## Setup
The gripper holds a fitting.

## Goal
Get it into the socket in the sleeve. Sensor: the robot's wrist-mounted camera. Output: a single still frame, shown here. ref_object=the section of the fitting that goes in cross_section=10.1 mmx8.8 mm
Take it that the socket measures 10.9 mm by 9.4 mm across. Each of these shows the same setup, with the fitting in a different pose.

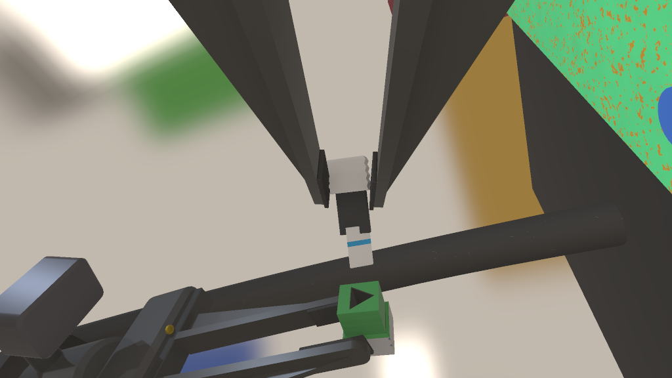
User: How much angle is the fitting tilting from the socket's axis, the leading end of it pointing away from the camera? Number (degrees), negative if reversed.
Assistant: -31
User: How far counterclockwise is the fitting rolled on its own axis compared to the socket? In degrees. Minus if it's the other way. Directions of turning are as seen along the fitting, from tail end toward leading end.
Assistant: -1
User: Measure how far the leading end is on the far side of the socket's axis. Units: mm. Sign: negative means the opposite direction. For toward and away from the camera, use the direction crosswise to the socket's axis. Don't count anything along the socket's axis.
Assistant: +5.1
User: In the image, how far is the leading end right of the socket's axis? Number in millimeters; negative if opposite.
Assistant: +4.5
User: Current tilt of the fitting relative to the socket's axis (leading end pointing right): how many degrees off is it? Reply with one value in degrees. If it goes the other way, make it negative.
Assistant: -12

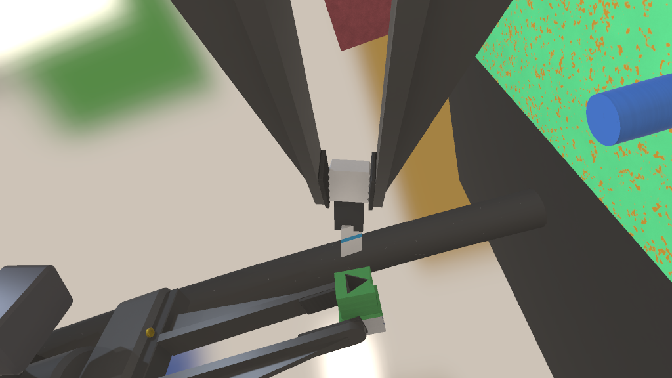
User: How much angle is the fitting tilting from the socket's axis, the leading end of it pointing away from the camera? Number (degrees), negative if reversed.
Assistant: 0
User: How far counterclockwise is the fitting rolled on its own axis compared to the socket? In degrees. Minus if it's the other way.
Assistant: -9
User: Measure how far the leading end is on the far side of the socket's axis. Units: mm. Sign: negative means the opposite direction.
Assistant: +9.4
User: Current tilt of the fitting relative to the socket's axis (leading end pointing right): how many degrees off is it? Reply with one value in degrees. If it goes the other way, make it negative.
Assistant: -11
